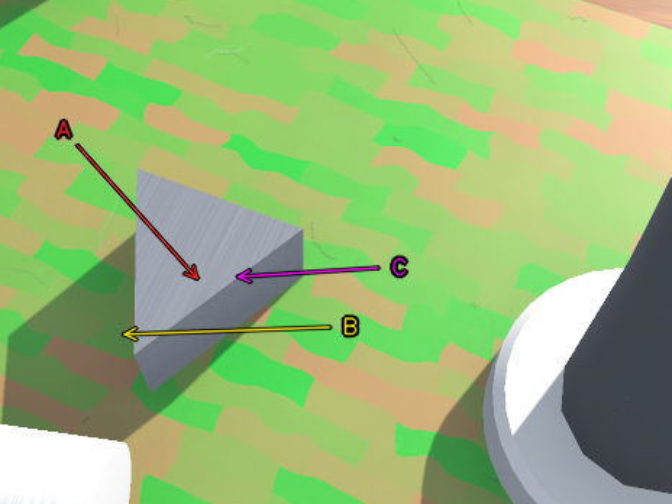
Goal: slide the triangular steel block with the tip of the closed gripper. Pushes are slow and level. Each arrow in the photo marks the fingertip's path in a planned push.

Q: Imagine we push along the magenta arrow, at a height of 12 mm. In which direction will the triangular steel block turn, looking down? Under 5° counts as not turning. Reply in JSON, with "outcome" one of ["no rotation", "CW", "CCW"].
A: {"outcome": "CCW"}
